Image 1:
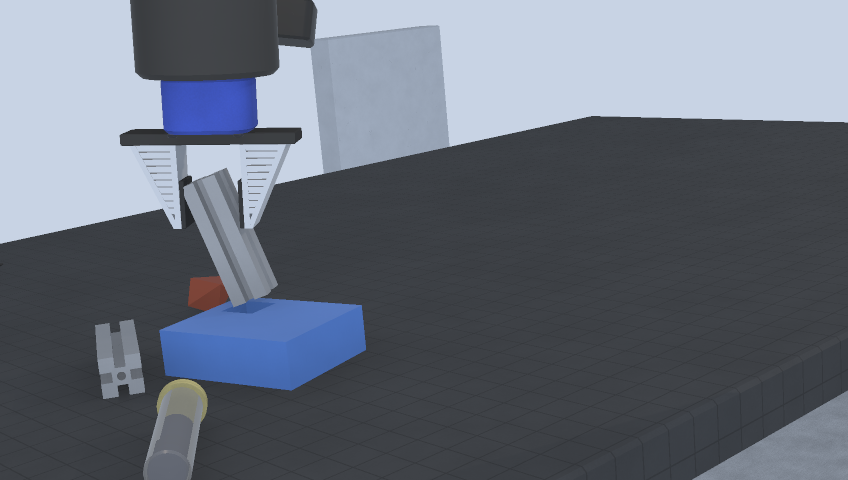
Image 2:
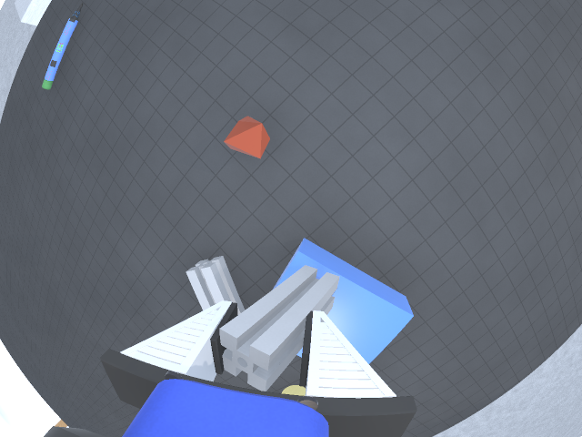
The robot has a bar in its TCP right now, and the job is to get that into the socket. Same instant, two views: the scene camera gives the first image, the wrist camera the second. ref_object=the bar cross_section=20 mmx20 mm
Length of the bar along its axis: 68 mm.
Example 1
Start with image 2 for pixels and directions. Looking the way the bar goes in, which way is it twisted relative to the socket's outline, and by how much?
Counterclockwise, 21°
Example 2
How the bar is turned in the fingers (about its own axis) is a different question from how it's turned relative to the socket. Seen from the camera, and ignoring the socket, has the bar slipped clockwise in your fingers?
Yes
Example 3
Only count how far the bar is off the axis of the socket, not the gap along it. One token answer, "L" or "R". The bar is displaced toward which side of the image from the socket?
R
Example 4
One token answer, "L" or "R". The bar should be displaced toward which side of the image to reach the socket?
L
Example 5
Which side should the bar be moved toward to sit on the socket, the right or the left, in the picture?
left
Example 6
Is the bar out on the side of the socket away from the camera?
No
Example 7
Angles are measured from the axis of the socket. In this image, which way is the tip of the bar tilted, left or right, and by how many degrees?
Right, 17 degrees
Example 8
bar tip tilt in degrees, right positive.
17
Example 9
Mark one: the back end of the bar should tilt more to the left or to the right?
right
